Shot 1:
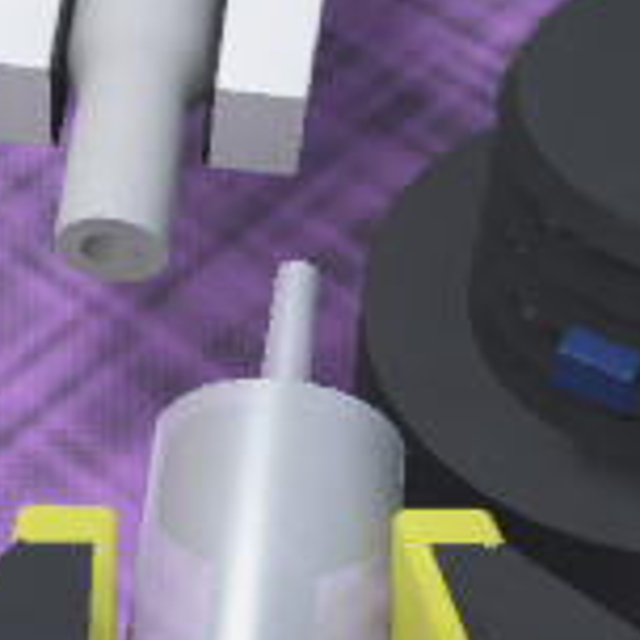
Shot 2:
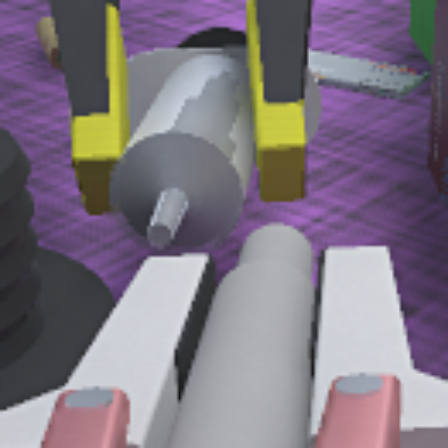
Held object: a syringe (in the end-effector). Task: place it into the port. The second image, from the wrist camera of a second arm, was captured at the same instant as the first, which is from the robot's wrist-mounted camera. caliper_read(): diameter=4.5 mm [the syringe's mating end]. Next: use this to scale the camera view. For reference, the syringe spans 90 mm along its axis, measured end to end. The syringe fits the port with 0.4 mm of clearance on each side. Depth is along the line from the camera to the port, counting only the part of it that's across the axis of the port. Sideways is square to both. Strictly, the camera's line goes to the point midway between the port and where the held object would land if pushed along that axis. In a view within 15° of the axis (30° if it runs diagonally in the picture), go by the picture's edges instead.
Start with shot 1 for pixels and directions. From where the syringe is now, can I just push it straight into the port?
No. Swing the syringe's back end 3° away from the camera, pivoting on its tip. Shift the syringe 17 mm left and 4 mm away from the camera. Then push it straight in.
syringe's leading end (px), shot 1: (298, 273)
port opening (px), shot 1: (110, 251)
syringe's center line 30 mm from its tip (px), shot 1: (266, 572)
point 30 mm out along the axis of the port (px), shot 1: (64, 547)
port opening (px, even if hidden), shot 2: (277, 258)
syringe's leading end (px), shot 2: (159, 235)
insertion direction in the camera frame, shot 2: [0.04, 0.29, -0.96]
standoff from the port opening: 2 mm
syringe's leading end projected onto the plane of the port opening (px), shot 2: (156, 240)
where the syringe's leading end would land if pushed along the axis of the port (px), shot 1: (300, 250)
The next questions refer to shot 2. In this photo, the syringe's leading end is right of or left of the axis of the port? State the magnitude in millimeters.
left, 17 mm
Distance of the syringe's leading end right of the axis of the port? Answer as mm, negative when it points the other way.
-17
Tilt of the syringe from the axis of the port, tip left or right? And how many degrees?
right, 1°
